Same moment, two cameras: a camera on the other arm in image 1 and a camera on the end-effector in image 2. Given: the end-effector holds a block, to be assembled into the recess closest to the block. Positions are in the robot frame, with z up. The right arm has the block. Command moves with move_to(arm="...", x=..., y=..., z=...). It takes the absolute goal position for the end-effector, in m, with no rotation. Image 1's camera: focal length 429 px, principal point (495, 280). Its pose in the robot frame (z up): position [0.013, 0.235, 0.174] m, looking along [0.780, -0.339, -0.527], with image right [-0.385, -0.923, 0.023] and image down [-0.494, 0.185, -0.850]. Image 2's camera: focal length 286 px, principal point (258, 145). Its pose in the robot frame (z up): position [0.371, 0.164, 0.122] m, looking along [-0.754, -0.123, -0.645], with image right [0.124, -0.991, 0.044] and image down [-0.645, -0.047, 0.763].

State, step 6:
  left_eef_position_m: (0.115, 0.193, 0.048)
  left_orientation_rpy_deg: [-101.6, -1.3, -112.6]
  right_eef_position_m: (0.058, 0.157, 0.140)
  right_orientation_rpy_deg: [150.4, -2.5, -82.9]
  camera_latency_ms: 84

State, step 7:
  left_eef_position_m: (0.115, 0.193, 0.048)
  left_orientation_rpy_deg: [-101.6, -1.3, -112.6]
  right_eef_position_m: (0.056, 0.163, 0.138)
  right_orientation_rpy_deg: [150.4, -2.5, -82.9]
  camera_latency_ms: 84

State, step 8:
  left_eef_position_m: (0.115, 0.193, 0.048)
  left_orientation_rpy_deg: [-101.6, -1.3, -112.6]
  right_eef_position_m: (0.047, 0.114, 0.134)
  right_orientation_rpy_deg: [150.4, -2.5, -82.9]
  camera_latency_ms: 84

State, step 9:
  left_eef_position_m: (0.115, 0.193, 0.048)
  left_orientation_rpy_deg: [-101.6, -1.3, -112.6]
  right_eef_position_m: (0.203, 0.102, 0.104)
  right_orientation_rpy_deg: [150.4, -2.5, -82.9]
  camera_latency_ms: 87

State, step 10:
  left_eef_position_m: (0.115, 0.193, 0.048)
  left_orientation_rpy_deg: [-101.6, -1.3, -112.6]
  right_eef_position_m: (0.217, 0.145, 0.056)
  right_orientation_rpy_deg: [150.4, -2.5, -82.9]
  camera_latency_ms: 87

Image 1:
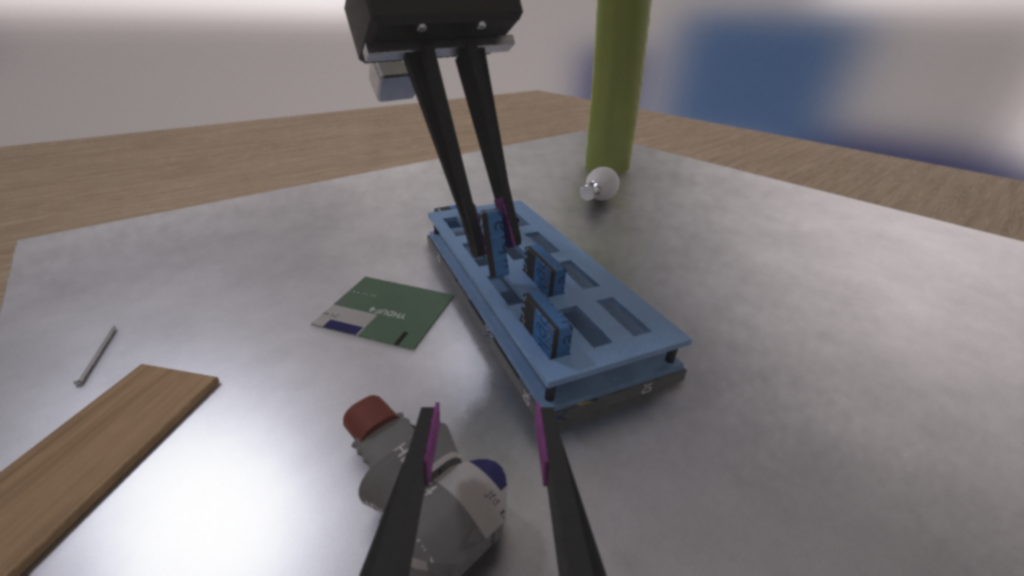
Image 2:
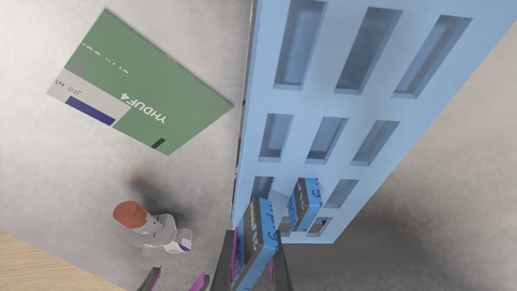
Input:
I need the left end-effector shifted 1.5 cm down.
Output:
move_to(arm="left", x=0.115, y=0.193, z=0.033)
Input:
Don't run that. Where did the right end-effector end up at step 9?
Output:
(0.203, 0.102, 0.104)
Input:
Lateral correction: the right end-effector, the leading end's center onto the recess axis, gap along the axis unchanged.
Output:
move_to(arm="right", x=0.220, y=0.138, z=0.056)
